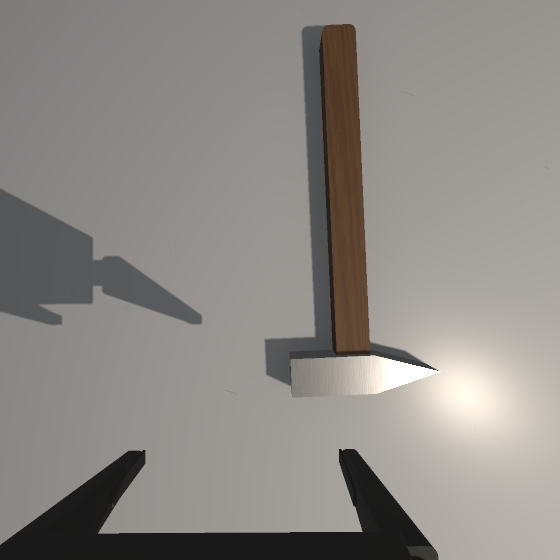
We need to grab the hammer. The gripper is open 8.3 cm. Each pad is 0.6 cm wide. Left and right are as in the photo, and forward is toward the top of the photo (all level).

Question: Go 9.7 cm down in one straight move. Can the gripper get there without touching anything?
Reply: No.
